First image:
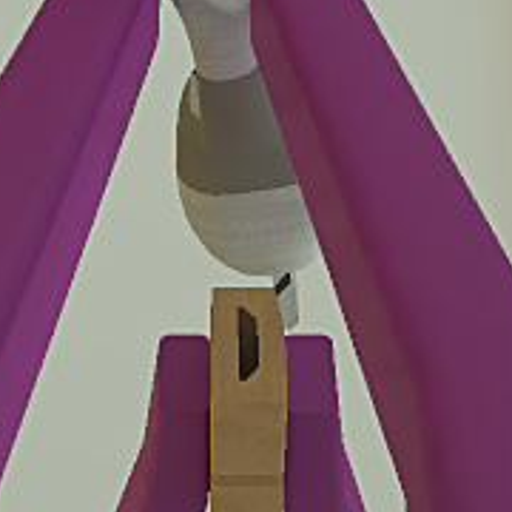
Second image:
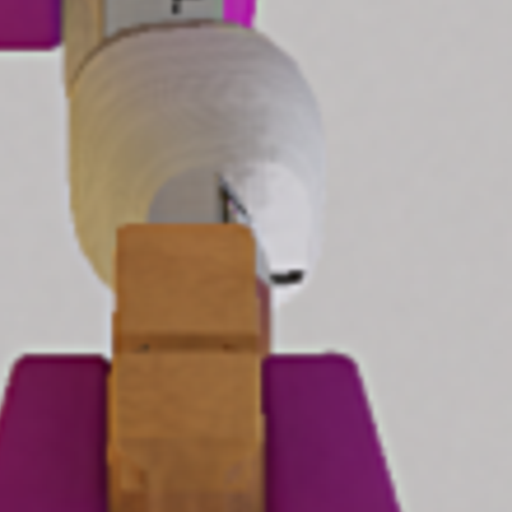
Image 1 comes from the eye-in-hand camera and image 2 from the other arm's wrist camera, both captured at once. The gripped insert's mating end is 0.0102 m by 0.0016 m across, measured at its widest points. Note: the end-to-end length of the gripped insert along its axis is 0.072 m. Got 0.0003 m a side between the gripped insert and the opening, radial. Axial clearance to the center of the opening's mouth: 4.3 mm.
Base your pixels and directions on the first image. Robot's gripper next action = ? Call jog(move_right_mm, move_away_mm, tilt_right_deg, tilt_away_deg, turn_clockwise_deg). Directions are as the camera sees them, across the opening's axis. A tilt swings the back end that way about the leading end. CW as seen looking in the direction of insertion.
jog(-4.8, -1.5, 11, -1, 0)
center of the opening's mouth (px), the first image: [248, 343]
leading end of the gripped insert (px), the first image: [293, 307]
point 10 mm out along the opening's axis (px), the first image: [250, 278]
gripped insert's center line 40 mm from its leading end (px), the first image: [226, 17]
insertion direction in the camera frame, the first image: [-0.01, 0.82, 0.57]
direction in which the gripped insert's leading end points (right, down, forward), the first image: [0.18, 0.82, 0.54]
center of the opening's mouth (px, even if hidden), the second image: [185, 345]
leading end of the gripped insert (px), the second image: [264, 324]
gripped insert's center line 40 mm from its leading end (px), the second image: [143, 50]
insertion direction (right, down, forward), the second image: [0.03, 0.56, -0.83]
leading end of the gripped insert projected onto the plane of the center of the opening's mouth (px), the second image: [266, 363]
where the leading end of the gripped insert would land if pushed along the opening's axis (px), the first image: [291, 334]
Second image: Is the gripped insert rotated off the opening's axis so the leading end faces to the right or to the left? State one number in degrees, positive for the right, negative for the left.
+11
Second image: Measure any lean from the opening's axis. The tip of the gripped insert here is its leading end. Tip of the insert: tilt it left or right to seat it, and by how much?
Left by 11°
